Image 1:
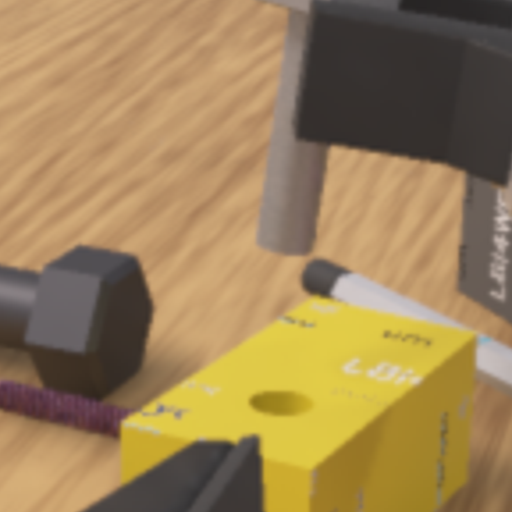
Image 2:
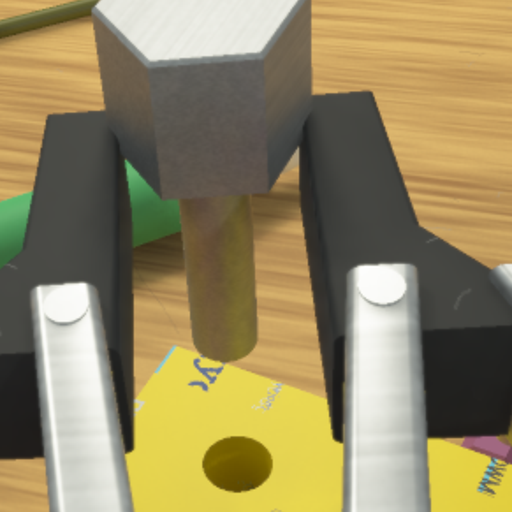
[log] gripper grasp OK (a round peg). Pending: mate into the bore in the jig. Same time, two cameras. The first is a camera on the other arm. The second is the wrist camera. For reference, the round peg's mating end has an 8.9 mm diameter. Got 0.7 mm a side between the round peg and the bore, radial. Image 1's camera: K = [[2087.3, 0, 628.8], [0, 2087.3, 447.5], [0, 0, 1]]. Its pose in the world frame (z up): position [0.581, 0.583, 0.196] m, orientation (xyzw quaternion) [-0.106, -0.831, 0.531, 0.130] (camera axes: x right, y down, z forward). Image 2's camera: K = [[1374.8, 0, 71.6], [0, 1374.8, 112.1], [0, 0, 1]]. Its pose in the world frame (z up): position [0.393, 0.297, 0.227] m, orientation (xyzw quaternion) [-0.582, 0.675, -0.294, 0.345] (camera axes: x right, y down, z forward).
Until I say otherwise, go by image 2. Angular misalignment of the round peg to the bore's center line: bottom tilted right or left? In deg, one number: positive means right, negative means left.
0
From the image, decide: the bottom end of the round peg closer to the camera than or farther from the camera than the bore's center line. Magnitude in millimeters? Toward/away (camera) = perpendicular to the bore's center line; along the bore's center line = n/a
Farther, 0.5 mm
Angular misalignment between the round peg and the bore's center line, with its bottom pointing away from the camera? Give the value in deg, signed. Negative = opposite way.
6
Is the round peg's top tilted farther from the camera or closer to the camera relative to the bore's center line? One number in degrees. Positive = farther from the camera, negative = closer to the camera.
-6
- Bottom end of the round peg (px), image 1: (284, 245)
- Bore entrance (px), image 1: (281, 403)
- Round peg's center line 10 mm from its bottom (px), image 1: (294, 183)
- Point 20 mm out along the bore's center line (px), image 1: (286, 283)
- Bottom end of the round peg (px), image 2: (225, 335)
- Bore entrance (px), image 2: (237, 463)
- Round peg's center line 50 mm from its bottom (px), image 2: (204, 56)
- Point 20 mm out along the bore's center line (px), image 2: (229, 369)
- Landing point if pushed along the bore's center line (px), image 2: (235, 461)
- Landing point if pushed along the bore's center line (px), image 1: (278, 403)
